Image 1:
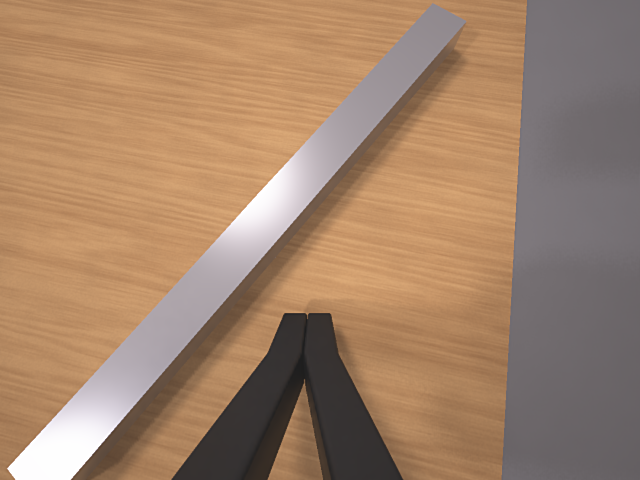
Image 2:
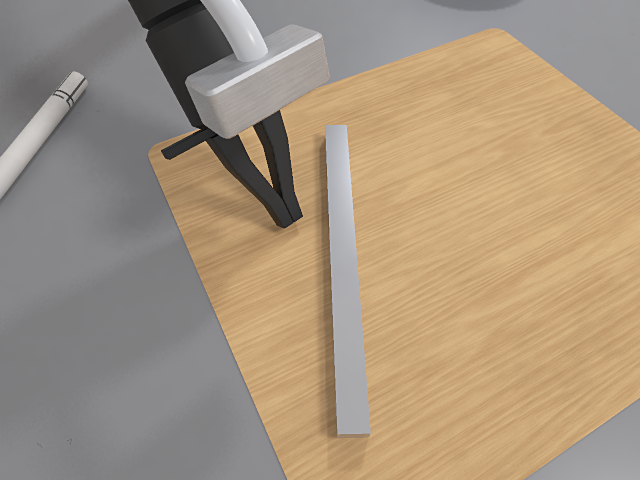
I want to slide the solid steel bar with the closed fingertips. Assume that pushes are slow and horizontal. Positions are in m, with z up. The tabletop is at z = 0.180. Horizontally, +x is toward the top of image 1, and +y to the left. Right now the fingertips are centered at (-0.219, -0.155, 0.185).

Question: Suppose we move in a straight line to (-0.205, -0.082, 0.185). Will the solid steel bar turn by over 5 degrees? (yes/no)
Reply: yes
